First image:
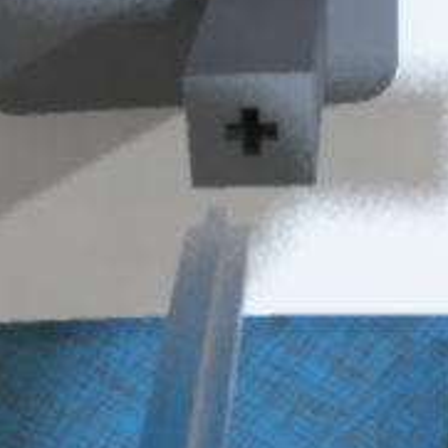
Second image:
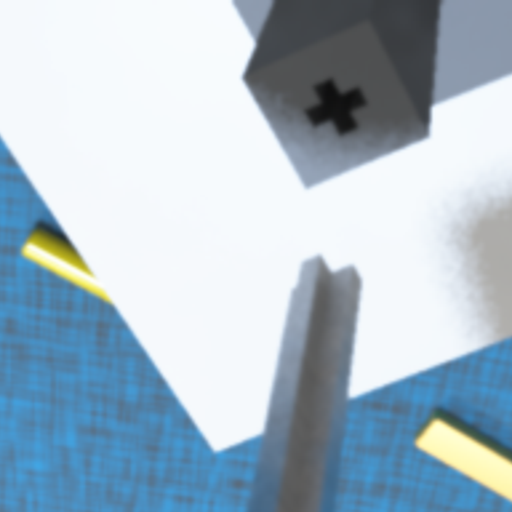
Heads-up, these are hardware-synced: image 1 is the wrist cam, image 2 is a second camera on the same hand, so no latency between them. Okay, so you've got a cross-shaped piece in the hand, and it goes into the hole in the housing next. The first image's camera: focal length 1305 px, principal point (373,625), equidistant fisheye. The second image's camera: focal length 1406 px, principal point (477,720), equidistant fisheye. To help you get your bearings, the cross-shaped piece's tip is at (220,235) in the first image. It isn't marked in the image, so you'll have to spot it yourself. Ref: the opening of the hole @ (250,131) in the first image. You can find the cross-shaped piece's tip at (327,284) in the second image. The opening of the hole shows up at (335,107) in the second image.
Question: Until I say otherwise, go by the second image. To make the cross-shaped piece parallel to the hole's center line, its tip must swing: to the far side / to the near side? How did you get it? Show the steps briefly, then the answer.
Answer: Tip at (327,284)
30 mm back along its center line: (300,450)
If it were straight, that would be at (299,441)
The difference has a component of 9.5 px to the far side
At about 8.8 px/mm, that's 9.5 / 8.8 = 1.1 mm
Its tail end leans asin(1.1 / 30) = 2° that way, so its tip points to the near side
Answer: Far side
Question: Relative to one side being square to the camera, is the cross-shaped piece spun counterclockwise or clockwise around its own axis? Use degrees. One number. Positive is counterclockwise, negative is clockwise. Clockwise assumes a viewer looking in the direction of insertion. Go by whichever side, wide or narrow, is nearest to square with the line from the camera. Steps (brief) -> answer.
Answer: Across its tip, its midline runs from (296,296) to (358,271)
Square to the camera, that would run from (292,278) to (361,289)
So it's rolled about 36° counterclockwise
Answer: 36
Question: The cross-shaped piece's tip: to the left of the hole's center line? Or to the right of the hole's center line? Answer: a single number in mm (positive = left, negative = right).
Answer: -3.3
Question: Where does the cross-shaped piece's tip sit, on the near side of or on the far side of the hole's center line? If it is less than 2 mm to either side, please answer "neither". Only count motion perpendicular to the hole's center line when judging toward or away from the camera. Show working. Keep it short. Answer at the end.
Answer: The second image: tip at (327,284), hole at (335,107)
The first image: tip at (220,235), hole at (250,131)
Let g be the gap along the axis, d the offset away from the second image's camera, and s the offset to the right in the second image
s ≈ 3.3 mm
In the second image it looks 19.1 mm out along the axis: 0.38 g + 0.93 d - 0.02 s = 19.1
In the first image it looks 12.8 mm out along the axis: 0.42 g - 0.82 d - 0.38 s = 12.8
Solving: g = 41.0 mm, d = 3.9 mm
Answer: Far side
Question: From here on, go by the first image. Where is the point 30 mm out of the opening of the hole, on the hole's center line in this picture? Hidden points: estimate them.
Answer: (232,228)
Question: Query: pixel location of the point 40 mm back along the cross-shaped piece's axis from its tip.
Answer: (185,431)
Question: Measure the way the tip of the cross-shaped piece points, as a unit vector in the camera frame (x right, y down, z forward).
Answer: [-0.02, -0.70, 0.71]
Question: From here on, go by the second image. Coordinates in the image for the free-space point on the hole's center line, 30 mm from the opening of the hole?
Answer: (313,202)
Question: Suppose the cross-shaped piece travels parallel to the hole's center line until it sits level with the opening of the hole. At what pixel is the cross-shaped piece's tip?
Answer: (354,139)
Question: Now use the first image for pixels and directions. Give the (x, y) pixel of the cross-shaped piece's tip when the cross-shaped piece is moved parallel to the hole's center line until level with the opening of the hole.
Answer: (247,99)
